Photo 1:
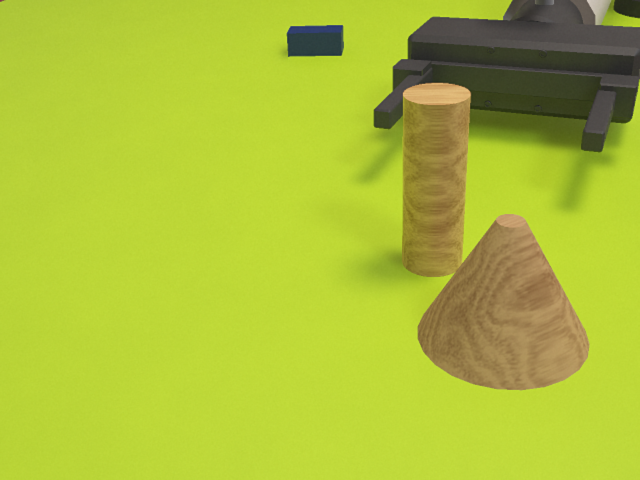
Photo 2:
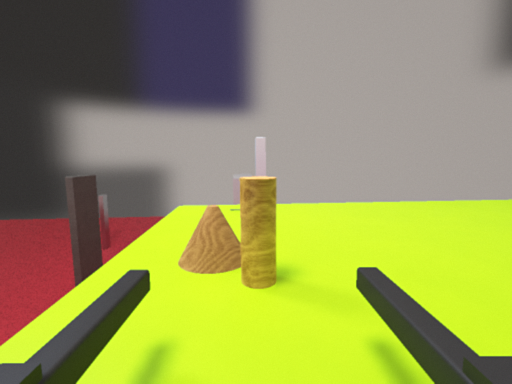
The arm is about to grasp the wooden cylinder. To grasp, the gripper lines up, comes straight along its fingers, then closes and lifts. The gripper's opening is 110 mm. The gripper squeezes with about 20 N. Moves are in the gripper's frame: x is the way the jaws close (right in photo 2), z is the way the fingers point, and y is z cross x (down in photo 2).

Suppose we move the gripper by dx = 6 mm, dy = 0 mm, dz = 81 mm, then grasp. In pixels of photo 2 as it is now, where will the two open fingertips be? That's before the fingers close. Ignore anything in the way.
(195, 235) and (324, 234)

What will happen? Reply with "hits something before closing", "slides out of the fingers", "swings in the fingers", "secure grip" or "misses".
secure grip

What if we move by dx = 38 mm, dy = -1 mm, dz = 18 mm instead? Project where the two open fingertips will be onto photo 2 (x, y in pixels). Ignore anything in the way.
(225, 264) and (405, 262)

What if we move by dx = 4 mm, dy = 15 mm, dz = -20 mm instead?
(143, 329) and (378, 326)

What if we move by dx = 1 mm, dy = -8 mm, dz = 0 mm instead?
(151, 265) and (357, 263)

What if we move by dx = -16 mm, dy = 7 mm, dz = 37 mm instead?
(149, 264) and (310, 262)

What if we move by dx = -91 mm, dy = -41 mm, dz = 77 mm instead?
(72, 189) and (208, 188)

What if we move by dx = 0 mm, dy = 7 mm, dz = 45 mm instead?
(176, 260) and (330, 258)

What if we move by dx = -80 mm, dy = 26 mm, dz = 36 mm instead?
(56, 293) and (217, 292)
